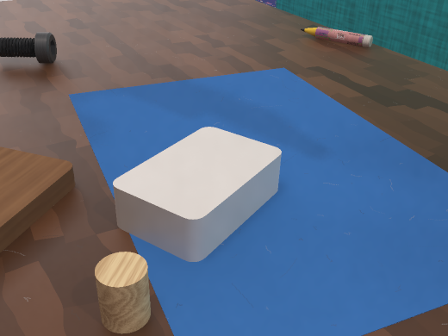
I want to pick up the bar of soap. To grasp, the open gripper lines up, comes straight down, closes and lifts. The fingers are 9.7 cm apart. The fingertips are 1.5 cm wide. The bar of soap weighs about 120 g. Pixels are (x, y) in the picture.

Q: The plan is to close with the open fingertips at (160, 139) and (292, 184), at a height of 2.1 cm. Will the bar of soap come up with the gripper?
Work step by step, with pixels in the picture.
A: Way in: clear.
The fingers overlap it by 0.7 cm from their tips.
Width at the pads: 5.9 cm
Once gripped, the pads press on it head-on.
Weight: about 120 g
Center of mass: (202, 185), 2.2 cm horizontally from the middle of where it's gripped
The pads can hold that.
Answer: Yes.
